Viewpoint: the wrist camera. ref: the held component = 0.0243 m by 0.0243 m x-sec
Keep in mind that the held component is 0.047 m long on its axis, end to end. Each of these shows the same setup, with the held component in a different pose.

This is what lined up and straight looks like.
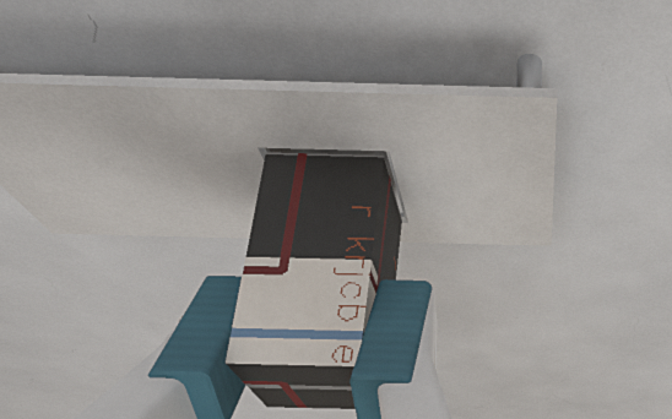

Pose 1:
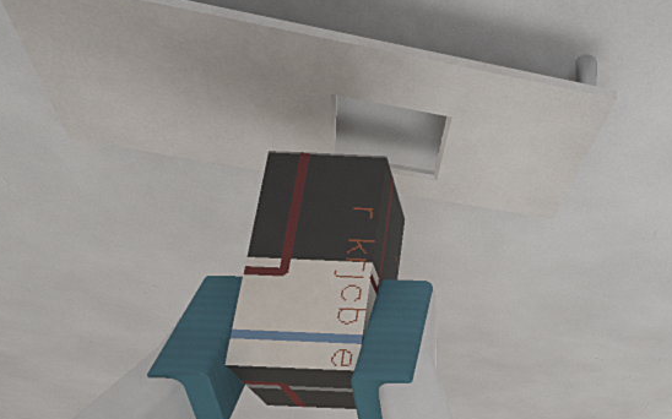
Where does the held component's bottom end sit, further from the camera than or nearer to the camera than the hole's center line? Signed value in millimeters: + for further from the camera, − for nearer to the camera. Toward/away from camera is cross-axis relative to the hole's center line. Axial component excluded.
-8.2
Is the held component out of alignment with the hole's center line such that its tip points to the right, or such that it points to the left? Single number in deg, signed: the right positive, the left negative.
1
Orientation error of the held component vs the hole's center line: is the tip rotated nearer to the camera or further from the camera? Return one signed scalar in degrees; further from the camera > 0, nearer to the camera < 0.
0
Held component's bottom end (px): (341, 186)
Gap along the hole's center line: 20.0 mm

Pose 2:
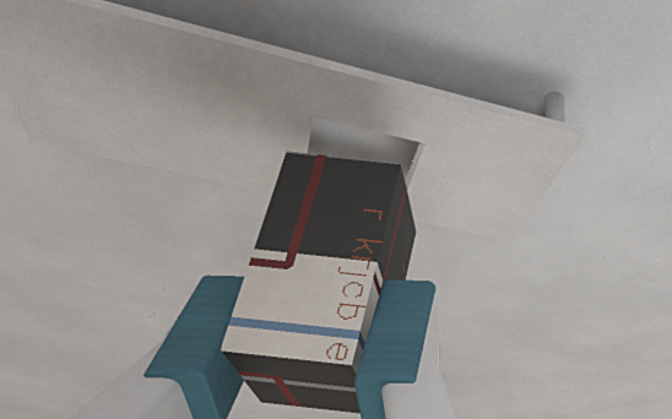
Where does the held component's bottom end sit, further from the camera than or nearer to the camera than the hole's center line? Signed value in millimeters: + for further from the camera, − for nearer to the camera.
-14.8
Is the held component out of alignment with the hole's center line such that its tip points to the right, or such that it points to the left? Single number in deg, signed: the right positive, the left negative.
7
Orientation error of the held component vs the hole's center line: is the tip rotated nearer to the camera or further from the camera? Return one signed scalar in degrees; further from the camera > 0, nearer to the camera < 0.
3
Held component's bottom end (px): (355, 193)
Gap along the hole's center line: 18.6 mm

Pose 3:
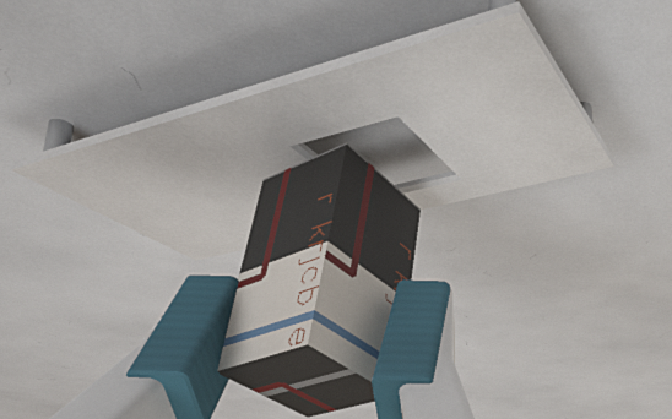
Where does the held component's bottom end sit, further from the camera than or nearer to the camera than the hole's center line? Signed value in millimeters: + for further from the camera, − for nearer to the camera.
5.0
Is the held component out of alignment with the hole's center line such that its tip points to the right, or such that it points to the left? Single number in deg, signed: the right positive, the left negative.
5
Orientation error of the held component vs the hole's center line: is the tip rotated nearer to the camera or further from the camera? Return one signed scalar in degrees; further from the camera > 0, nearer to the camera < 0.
9
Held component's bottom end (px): (343, 194)
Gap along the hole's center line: 5.9 mm

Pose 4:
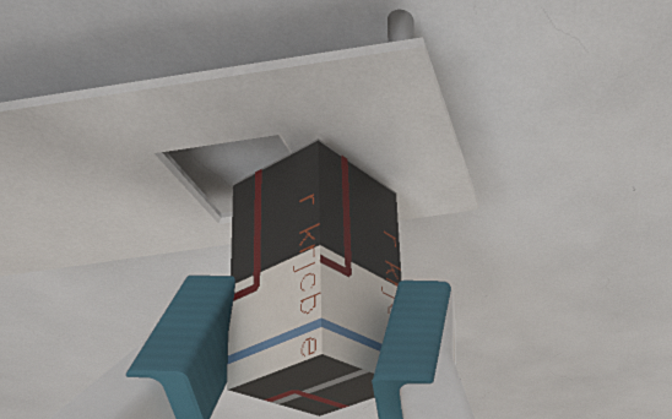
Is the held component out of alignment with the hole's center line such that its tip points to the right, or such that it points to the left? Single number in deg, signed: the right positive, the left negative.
-2
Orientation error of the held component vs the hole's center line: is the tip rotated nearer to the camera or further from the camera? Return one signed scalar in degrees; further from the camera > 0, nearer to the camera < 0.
-1
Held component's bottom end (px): (317, 188)
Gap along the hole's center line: 2.6 mm

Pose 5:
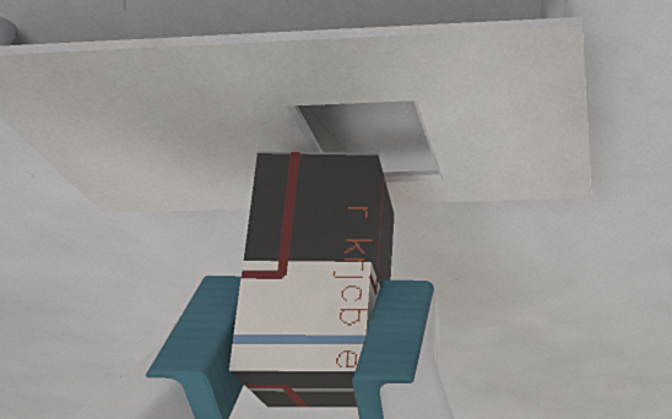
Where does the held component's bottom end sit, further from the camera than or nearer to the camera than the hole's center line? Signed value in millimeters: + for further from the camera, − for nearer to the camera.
6.2
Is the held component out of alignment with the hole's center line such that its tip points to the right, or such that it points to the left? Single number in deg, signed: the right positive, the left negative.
-3
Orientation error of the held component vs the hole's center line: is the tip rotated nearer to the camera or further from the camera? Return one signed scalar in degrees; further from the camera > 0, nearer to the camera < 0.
-3
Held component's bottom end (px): (330, 184)
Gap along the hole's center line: 7.7 mm

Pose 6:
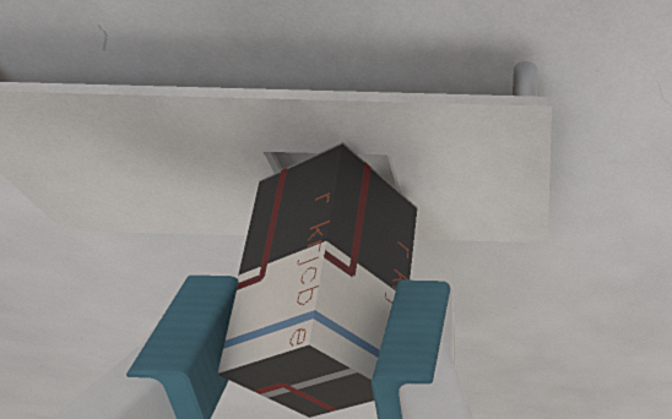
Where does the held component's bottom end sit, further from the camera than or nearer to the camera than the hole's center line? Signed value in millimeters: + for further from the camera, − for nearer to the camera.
-2.9
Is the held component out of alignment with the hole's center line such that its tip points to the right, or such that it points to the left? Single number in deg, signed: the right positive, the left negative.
1
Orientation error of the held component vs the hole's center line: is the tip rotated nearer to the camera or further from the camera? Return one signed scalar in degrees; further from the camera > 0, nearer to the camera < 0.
6
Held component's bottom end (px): (340, 194)
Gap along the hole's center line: 3.2 mm
